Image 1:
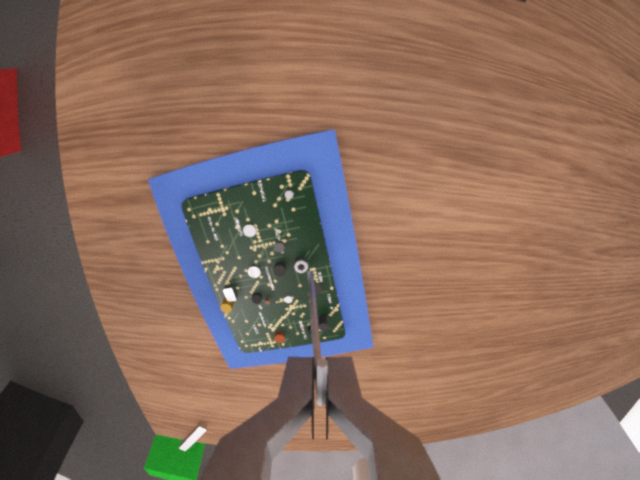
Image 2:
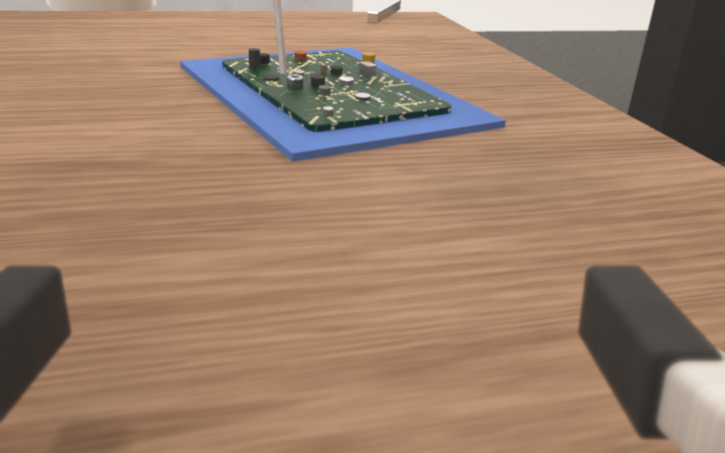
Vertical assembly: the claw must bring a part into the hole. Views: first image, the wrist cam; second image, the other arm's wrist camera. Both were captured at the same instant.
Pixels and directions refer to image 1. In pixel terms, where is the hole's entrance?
(301, 267)
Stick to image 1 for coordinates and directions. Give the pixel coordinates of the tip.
(310, 272)
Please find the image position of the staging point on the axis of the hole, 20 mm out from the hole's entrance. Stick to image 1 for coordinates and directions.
(299, 287)
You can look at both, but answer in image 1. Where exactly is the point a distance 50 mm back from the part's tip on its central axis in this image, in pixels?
(316, 350)
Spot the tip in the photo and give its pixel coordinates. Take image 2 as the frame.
(283, 74)
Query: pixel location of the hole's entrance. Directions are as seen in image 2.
(295, 76)
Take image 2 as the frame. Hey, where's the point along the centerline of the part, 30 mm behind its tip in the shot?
(277, 5)
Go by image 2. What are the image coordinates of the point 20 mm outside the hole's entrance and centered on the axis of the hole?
(295, 31)
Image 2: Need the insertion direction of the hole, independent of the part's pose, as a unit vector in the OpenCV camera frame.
[-0.05, 0.88, 0.46]
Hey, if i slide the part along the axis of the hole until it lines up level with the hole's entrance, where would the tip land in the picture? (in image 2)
(283, 75)
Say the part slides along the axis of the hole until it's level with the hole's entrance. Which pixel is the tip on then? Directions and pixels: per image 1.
(310, 272)
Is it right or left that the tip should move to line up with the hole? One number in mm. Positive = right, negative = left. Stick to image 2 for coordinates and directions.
5
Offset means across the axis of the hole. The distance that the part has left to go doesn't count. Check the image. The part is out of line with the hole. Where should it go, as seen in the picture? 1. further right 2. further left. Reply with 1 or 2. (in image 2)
1
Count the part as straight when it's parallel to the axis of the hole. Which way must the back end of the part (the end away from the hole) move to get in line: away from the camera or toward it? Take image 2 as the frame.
Toward it
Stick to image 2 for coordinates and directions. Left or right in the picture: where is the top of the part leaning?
Left
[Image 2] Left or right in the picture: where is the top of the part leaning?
Left
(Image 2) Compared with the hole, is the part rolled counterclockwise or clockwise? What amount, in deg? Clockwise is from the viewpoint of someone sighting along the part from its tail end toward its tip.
Hard to tell from this view: somewhere between 40° clockwise and 2° clockwise. A closer look or another angle would help.
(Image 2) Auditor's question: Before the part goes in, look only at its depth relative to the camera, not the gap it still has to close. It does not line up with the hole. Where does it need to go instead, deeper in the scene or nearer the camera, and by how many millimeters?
Nearer the camera, 2 mm
